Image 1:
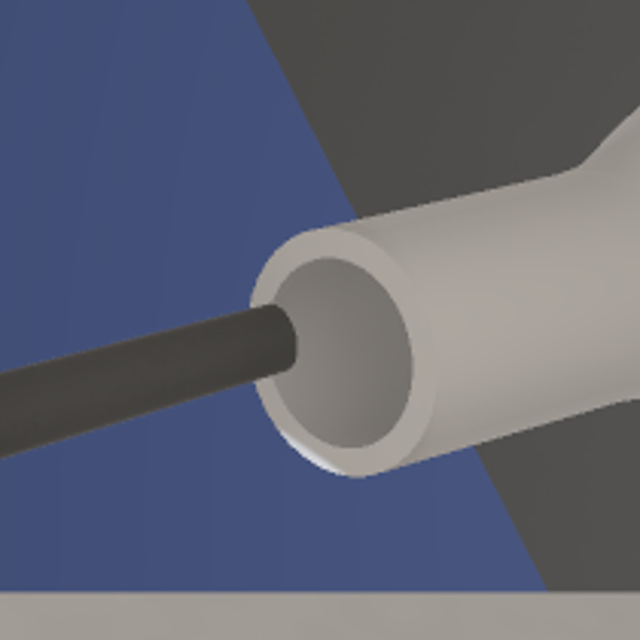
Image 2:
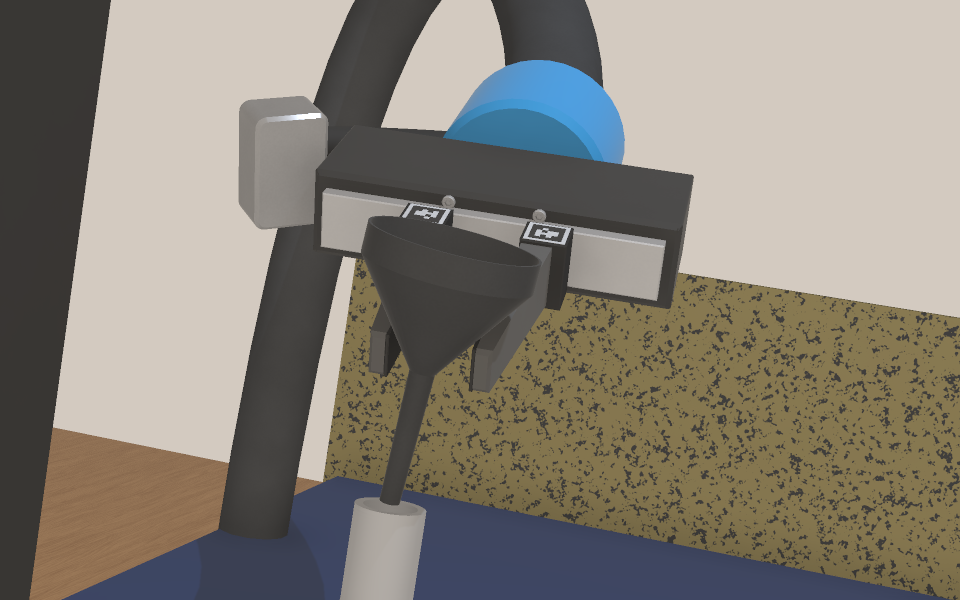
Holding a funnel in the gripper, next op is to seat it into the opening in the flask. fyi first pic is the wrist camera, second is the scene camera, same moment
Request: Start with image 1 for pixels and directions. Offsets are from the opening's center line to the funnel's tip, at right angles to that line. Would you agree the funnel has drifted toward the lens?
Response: No

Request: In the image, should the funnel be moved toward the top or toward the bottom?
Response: Bottom

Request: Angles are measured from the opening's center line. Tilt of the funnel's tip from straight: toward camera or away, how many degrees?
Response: Toward, 8.8°

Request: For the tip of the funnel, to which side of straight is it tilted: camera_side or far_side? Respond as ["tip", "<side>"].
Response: ["tip", "camera_side"]

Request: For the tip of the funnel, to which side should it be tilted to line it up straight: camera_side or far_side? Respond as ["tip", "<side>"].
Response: ["tip", "far_side"]
